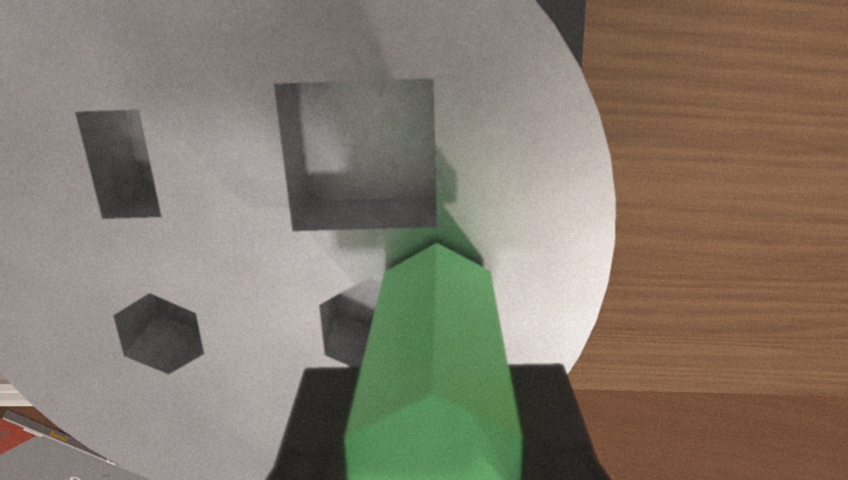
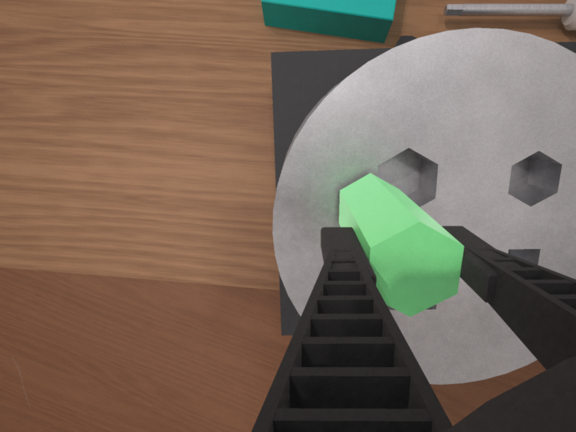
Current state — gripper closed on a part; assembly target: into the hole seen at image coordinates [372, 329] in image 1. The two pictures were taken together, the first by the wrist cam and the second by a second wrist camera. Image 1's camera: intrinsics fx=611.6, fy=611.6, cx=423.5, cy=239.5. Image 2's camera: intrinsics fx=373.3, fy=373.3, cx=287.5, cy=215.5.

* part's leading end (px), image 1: [437, 299]
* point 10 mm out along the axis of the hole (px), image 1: [368, 351]
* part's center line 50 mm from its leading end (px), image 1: [434, 433]
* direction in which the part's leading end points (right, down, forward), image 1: [0.03, -0.34, 0.94]
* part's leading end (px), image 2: [368, 206]
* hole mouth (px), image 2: [406, 182]
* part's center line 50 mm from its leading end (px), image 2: [403, 255]
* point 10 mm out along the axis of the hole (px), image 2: [414, 186]
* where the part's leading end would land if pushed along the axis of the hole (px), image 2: [367, 204]
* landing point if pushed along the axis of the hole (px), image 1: [437, 293]
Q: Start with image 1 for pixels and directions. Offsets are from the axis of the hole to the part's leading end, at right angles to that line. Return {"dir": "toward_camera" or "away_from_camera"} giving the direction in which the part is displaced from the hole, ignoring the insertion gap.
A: {"dir": "toward_camera"}
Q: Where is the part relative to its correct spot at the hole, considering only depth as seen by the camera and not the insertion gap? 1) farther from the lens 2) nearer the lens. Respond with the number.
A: 2
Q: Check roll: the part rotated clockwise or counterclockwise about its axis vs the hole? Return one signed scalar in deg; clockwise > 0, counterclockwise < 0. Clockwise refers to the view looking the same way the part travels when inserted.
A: 1
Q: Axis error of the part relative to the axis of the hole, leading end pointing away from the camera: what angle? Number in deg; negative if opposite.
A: 3
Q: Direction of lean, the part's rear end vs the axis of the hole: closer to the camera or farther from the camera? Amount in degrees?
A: closer, 3 degrees
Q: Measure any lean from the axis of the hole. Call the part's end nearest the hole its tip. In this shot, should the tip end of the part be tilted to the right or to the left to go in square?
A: It should be tilted to the left.
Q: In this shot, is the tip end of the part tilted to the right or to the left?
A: It's tilted to the right.
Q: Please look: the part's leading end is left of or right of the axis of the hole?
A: right
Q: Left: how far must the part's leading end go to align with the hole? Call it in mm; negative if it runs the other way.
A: 15
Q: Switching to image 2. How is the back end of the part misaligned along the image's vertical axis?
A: Tilted down
